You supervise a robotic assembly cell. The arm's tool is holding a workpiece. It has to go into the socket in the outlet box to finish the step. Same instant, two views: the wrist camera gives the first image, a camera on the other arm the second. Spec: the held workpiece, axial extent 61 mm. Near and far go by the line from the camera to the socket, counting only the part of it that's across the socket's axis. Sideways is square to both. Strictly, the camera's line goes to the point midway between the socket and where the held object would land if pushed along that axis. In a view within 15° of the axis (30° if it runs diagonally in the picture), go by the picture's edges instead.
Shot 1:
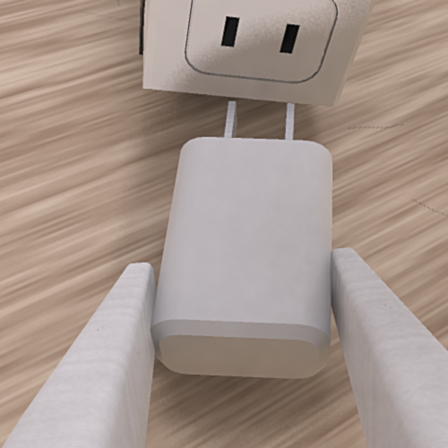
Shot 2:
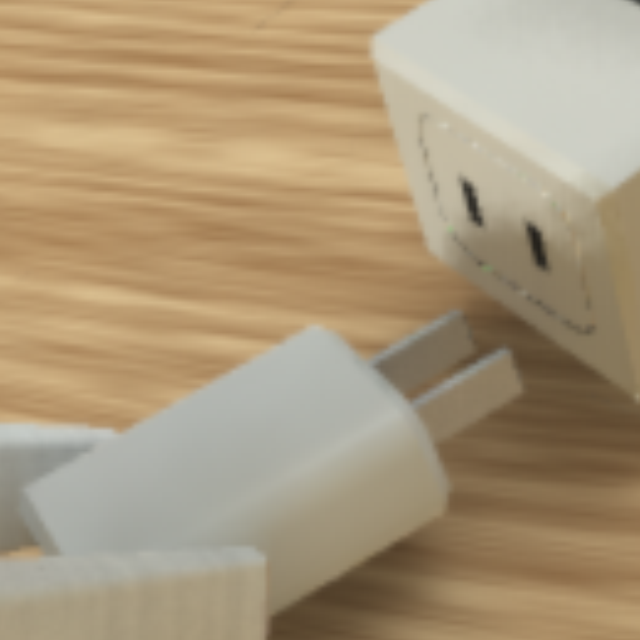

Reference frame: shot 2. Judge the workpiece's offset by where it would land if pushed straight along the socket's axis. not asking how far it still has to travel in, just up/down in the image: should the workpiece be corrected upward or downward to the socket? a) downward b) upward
b

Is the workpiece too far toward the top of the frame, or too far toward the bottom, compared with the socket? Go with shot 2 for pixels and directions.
Too far toward the bottom

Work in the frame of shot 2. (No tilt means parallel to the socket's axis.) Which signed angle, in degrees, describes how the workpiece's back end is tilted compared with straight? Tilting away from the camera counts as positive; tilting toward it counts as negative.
+5°

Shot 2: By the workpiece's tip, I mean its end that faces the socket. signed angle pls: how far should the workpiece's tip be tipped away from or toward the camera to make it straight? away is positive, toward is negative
+5°

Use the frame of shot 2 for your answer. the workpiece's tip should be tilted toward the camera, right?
no

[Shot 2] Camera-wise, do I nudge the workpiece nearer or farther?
nearer

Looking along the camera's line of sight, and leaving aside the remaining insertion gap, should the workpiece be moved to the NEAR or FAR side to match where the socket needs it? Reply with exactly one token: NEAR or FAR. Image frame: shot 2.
NEAR

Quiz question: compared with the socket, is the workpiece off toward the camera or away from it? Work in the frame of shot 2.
Away from it

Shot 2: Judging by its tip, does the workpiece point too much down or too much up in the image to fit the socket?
down

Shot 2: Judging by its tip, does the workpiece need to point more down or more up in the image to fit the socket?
up

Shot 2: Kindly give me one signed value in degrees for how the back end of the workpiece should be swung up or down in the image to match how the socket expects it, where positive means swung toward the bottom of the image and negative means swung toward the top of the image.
+6°
